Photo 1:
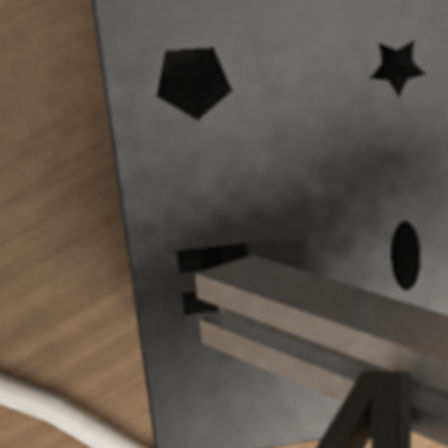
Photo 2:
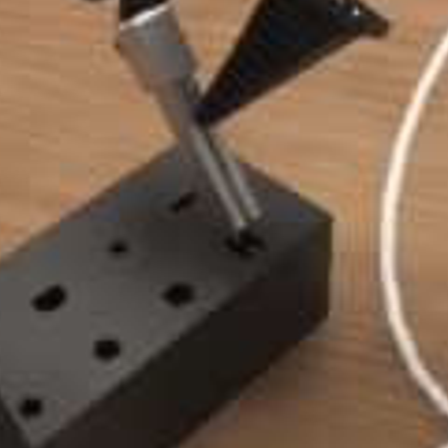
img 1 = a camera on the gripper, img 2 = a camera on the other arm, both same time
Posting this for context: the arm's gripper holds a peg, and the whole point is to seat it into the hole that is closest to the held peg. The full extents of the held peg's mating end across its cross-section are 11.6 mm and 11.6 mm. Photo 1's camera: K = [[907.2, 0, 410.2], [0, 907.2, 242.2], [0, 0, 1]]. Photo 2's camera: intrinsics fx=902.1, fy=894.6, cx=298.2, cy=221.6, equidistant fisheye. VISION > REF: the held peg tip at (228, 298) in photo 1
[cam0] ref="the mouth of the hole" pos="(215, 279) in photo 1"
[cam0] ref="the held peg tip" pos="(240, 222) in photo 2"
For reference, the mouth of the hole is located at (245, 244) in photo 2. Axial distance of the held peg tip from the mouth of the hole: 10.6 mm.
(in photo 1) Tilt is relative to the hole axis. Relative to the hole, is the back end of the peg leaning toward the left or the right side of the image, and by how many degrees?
Toward the right side, 34 degrees

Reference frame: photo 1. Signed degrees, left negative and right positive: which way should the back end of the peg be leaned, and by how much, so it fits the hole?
-34°

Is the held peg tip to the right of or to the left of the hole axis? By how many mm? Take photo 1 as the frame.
1.5 mm right

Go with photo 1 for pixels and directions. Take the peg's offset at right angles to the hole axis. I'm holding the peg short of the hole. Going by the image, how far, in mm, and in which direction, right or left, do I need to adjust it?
1.5 mm, left

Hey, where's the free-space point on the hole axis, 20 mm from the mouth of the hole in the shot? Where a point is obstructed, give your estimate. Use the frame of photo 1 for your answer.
(222, 321)

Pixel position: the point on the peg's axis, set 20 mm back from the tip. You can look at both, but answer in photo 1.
(312, 328)

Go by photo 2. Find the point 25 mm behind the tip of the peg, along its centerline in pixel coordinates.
(211, 163)

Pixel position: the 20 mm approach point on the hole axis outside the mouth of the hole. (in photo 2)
(242, 206)

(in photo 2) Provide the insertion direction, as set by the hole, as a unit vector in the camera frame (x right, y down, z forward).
[0.00, 0.71, 0.71]

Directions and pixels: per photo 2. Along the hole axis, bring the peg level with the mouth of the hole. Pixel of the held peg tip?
(242, 242)

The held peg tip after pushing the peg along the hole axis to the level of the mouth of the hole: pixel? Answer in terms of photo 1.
(224, 277)
